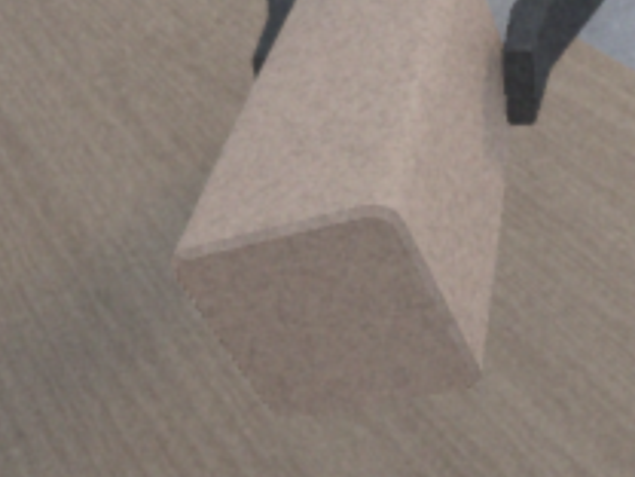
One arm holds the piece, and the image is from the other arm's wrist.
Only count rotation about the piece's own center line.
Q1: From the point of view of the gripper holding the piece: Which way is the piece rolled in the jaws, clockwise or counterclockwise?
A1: clockwise
